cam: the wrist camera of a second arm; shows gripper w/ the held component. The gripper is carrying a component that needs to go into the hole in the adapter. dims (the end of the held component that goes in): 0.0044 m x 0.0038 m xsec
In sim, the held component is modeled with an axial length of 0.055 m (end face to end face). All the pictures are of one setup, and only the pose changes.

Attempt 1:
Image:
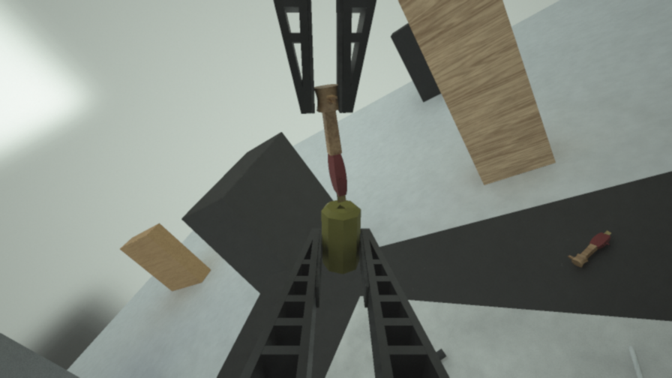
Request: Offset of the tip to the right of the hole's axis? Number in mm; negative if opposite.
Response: 0
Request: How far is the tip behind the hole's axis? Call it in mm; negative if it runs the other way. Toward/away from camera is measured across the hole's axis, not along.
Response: 0
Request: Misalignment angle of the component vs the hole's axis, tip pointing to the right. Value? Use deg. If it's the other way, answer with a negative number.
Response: +7
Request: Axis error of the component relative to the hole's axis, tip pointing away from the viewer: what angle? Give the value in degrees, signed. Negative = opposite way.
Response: +1
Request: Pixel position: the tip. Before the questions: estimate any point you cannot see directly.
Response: (341, 201)
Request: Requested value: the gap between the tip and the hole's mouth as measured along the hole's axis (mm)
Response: 4

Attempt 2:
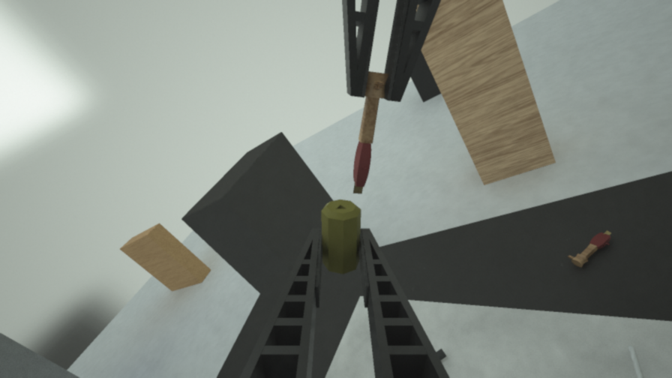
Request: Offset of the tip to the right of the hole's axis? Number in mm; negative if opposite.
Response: +8
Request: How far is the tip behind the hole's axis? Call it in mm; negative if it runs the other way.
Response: -1
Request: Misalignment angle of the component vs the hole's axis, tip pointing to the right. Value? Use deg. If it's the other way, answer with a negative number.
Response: -7
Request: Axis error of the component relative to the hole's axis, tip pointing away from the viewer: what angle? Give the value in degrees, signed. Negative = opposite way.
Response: -2
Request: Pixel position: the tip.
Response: (357, 192)
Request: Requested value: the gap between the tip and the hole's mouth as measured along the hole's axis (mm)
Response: 9

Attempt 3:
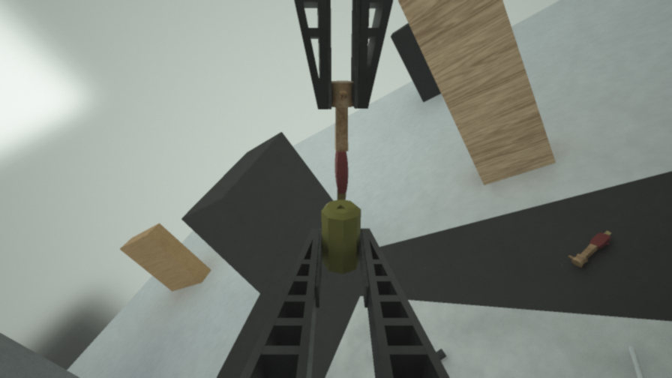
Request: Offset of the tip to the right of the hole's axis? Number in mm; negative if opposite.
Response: 0
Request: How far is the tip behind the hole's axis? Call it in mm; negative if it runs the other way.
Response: 0
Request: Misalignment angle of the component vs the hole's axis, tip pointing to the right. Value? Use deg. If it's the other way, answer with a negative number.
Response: 0
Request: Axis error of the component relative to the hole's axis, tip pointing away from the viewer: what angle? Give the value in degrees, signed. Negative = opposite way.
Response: 0
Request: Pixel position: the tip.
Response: (341, 198)
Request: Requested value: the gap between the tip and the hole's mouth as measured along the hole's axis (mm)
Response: 5

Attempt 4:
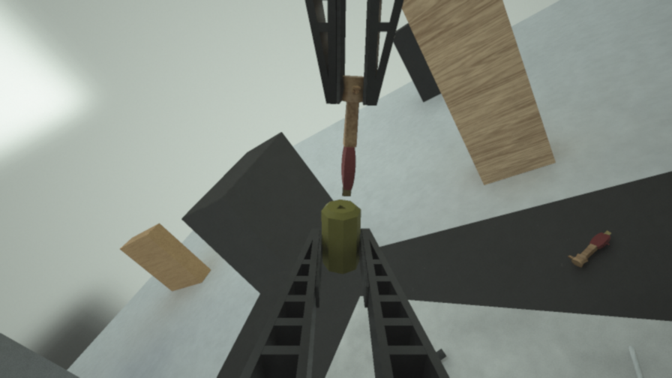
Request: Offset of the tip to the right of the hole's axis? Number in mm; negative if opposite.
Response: +2
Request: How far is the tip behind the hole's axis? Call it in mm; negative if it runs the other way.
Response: 0
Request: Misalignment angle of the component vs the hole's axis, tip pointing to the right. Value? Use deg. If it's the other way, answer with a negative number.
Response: -3
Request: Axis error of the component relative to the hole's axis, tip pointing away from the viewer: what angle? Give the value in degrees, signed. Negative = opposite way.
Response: 0
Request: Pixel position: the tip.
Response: (346, 195)
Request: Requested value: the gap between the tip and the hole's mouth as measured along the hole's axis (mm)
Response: 7
